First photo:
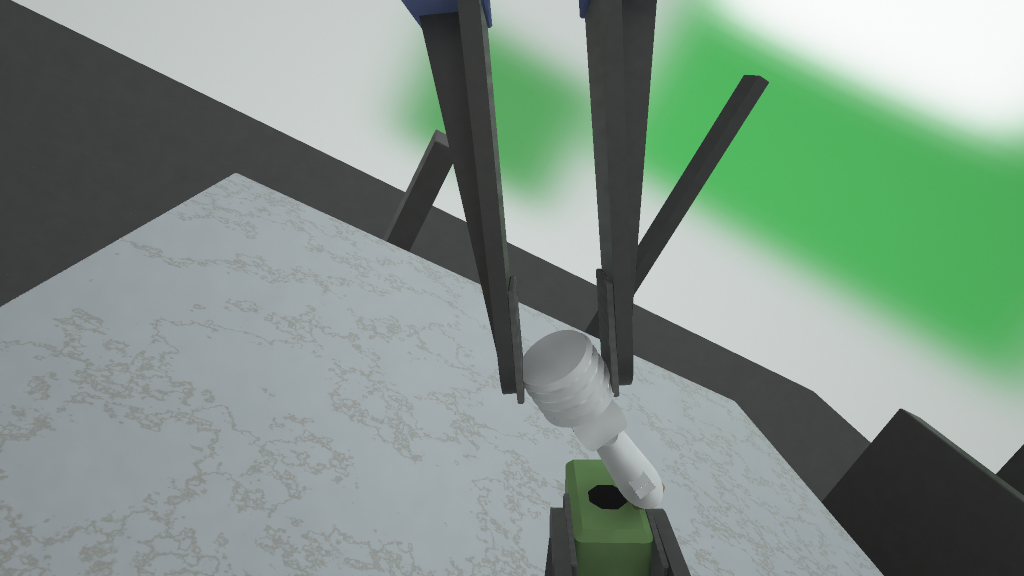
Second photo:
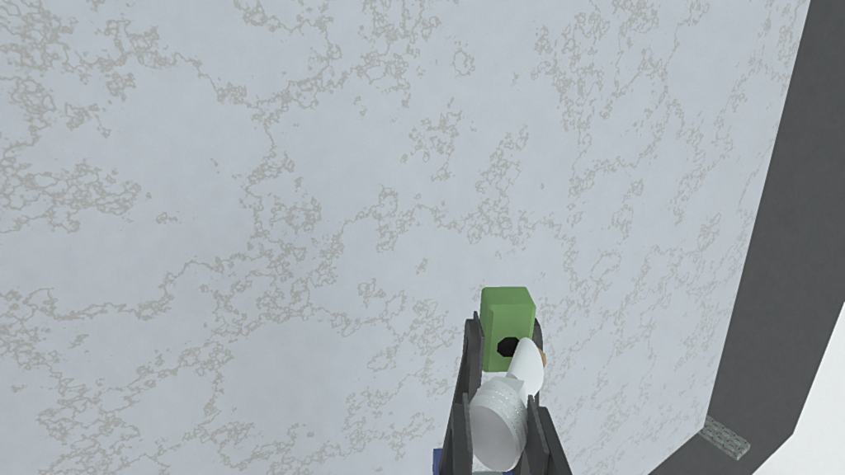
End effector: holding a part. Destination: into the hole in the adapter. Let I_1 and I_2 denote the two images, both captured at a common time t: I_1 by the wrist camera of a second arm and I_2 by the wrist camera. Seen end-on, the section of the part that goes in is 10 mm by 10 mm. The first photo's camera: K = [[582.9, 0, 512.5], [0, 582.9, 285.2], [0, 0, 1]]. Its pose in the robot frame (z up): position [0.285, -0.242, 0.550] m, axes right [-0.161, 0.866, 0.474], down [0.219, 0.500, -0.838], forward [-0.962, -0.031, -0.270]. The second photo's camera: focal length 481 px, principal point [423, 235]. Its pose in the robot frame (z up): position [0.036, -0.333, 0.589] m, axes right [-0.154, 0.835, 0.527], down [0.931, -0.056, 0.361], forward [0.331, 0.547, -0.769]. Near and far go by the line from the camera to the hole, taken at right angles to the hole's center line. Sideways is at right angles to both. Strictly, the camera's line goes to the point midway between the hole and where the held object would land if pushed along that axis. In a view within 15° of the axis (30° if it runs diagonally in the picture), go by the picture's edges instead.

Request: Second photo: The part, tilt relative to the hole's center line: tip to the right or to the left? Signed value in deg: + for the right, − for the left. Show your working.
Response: Tip at [534, 356]
30 mm back along its center line: [509, 403]
If it were straight, that would be at [557, 410]
The difference has a component of 42.5 px to the left
At about 2.77 px/mm, that's 42.5 / 2.77 = 15.3 mm
Its rear end leans asin(15.3 / 30) = 31° that way, so its tip points to the right
=> 31
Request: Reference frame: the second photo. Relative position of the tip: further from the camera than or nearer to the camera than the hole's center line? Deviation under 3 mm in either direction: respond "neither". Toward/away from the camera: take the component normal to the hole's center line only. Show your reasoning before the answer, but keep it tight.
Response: The second photo: tip at [534, 356], hole at [509, 347]
The first photo: tip at [647, 494], hole at [607, 496]
Let g be the gap along the axis, d the offset away from the second photo's camera, and s the offset to the right in the second photo
s ≈ 8.3 mm
In the second photo it looks 6.7 mm out along the axis: 0.64 g + 0.77 d - 0.02 s = 6.7
In the first photo it looks 1.7 mm out along the axis: 0.8 g - 0.51 d + 0.32 s = 1.7
Solving: g = 2.9 mm, d = 6.5 mm
=> further
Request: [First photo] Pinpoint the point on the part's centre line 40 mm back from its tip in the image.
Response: [569, 382]
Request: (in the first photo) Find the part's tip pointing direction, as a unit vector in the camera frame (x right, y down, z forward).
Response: [0.55, 0.80, 0.26]
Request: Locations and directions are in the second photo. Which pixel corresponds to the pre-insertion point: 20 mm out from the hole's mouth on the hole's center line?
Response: [521, 380]
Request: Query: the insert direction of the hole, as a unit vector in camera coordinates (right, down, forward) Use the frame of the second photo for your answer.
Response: [-0.06, -0.42, 0.91]
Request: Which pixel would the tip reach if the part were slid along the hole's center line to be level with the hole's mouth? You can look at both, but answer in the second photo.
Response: [532, 351]
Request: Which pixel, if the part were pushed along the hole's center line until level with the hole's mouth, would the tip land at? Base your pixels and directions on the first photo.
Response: [646, 503]
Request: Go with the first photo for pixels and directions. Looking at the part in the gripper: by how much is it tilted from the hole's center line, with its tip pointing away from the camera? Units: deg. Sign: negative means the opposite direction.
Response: 9
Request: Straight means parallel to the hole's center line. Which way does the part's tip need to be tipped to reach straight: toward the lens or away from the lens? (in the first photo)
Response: Toward the lens, by 9°.
